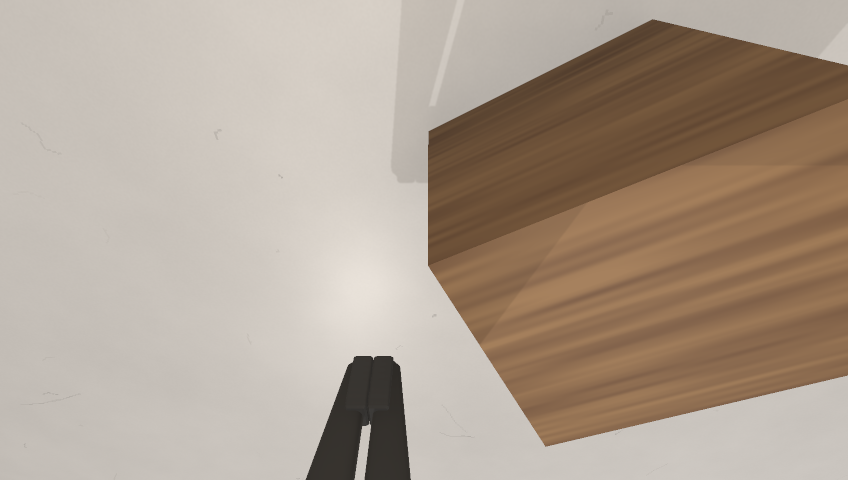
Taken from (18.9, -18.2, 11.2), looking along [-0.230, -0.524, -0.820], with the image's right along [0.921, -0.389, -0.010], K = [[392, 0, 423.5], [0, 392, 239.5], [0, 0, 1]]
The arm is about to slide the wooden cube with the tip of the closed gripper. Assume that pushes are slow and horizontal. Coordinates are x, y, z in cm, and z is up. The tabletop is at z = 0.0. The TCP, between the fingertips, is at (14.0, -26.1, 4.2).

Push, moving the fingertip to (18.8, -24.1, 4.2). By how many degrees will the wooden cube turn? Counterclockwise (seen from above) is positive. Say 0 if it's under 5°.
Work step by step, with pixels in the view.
The push goes from (374, 365) to (527, 263).
In the view, it goes mostly right.
The center of mass is at (599, 229). Projected to the push's height, it's at (617, 256).
The push's line passes above the center of mass.
Pushing right, above the center of mass, turns it clockwise.
Answer: -9

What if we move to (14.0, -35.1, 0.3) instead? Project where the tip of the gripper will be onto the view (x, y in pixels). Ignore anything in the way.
(468, 408)

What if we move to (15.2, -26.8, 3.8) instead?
(424, 358)
